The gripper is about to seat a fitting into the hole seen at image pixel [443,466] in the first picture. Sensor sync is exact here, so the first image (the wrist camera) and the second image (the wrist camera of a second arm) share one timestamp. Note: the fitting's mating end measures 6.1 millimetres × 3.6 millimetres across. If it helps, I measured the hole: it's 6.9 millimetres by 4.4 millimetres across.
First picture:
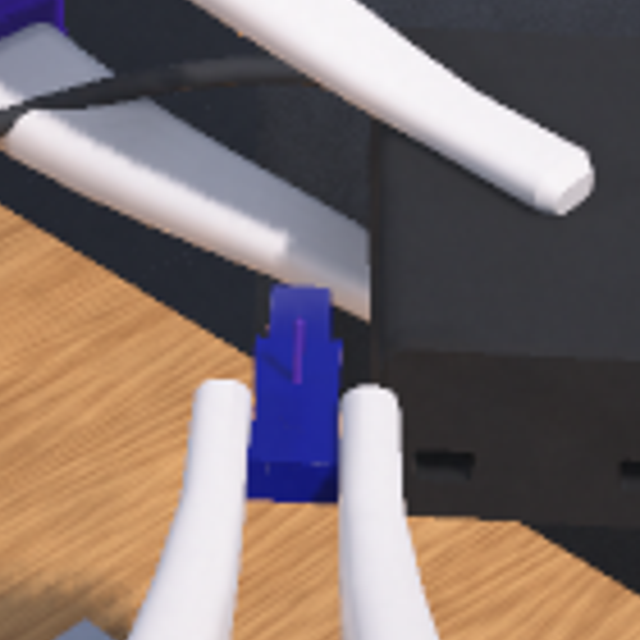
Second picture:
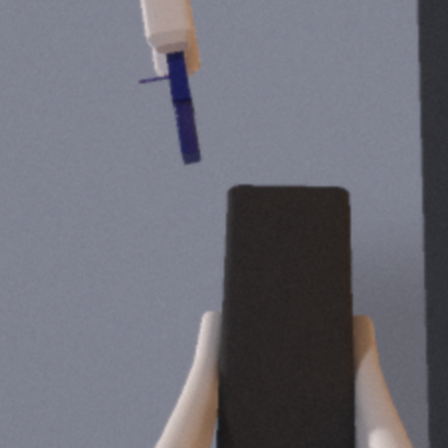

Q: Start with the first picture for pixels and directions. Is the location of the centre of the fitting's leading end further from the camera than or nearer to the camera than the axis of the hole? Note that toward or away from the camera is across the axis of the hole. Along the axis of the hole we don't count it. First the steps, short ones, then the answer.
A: The first picture: tip at x=300, y=301, hole at x=443, y=466
The second picture: tip at x=191, y=158, hole at x=308, y=196
Let g be the gap along the axis, d the offset away from the first picture's camera, and s the offset to the right in the first picture
s ≈ -14.7 mm
In the first picture it looks -16.3 mm out along the axis: 0.7 g + 0.71 d + 0.03 s = -16.3
In the second picture it looks -22.8 mm across the axis (right is positive): 1.0 d - 0.09 s = -22.8
Solving: g = 1.8 mm, d = -24.1 mm
Answer: nearer
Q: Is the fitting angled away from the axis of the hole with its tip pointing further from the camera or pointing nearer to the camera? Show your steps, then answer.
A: If it were straight, the fitting would be seen about 41° from end-on
It's seen about 29° from end-on
Its tail end leans 41 - 29 = 12° nearer to the camera, so its tip points further from the camera
Answer: further
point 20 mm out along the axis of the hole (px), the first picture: x=452, y=616
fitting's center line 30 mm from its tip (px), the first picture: x=293, y=469
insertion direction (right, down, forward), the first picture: [0.05, -0.45, 0.89]
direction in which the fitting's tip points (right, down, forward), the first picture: [0.05, -0.25, 0.97]
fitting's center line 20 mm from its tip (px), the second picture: x=177, y=69
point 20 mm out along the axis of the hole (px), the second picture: x=308, y=110
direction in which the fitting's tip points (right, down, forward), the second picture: [0.17, 0.87, -0.46]
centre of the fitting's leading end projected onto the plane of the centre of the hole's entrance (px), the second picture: x=191, y=166
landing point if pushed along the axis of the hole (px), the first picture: x=300, y=290
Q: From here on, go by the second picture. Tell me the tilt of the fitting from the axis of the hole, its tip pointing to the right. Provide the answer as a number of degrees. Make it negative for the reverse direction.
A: +12
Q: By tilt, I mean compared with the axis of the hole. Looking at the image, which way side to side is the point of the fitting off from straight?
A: Right
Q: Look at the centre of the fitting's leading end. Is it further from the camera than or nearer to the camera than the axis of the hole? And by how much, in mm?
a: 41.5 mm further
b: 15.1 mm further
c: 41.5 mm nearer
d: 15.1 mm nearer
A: d
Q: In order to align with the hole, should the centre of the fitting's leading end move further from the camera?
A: yes
